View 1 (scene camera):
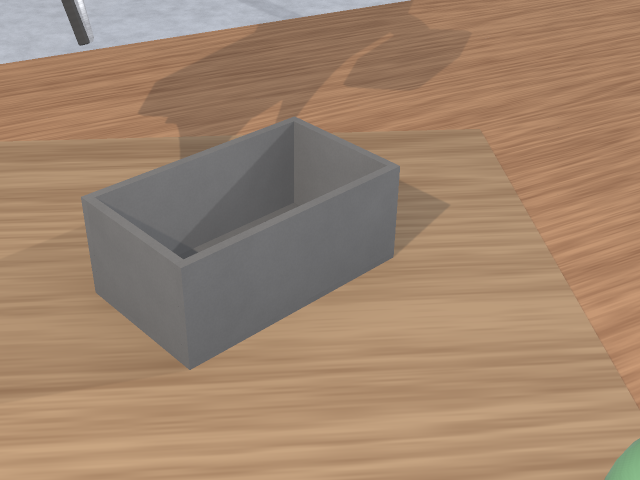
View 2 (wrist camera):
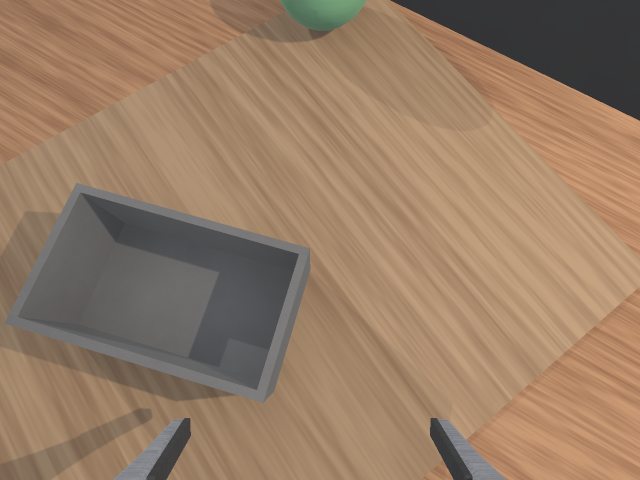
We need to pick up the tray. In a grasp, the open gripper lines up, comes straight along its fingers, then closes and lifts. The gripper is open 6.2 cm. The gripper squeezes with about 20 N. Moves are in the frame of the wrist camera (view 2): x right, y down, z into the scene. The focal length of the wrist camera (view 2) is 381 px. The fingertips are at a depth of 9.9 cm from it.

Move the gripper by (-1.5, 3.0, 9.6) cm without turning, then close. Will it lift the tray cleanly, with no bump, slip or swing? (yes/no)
no
